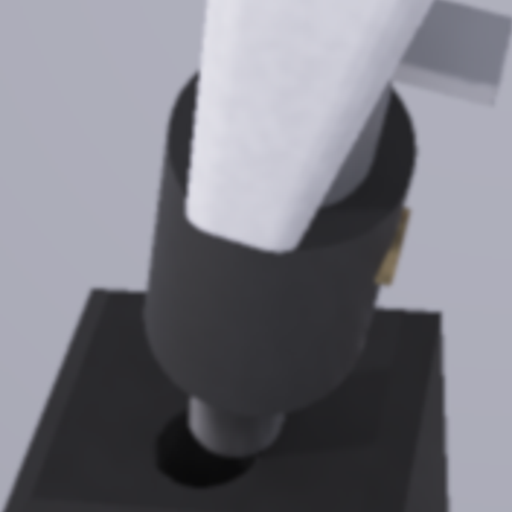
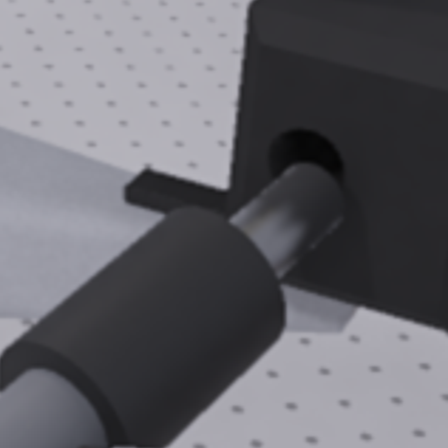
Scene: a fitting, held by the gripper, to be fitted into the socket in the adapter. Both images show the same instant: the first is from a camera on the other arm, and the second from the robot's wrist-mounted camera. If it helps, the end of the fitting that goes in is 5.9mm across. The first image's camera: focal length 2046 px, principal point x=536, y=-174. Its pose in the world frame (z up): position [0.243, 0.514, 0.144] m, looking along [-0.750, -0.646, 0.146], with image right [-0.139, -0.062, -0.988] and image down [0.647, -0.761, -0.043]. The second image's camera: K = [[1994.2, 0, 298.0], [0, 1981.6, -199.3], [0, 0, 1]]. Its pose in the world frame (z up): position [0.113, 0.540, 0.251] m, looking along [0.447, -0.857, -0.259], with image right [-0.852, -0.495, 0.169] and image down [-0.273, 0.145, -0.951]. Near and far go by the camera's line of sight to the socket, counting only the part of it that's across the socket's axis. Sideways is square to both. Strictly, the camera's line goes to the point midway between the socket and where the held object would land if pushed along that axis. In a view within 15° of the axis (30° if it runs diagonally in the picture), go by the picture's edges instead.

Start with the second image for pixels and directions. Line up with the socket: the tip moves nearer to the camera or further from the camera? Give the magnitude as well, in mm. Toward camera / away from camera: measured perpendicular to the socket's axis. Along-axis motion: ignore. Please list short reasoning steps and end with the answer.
The second image: tip at x=317, y=193, socket at x=305, y=166
The first image: tip at x=236, y=414, socket at x=208, y=444
Let g be the gap along the axis, d the offset away from the second image's camera, and s the offset to the right in the second image
s ≈ 2.1 mm
In the second image it looks 1.0 mm out along the axis: 0.52 g + 0.85 d - 0.01 s = 1.0
In the first image it looks 1.5 mm out along the axis: 0.68 g - 0.55 d + 0.48 s = 1.5
Solving: g = 1.1 mm, d = 0.5 mm
Answer: nearer, 0.5 mm
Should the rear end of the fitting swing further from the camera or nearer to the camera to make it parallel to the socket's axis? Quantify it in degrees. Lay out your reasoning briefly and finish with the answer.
Tip at x=317, y=193
30 mm back along its center line: x=67, y=415
If it were straight, that would be at x=162, y=372
The difference has a component of 113.6 px further from the camera
At about 11.68 px/mm, that's 113.6 / 11.68 = 9.7 mm
Its rear end leans asin(9.7 / 30) = 19° that way, so its tip points nearer to the camera
Answer: nearer, 19°
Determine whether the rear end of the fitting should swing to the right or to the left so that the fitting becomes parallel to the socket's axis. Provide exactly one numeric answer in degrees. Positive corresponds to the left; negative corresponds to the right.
-6
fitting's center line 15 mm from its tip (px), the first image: x=261, y=292
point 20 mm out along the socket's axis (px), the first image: x=177, y=196
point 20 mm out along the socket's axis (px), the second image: x=208, y=274
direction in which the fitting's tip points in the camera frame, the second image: [0.59, -0.38, 0.71]
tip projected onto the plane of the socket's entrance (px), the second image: x=321, y=188
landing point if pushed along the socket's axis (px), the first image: x=237, y=426
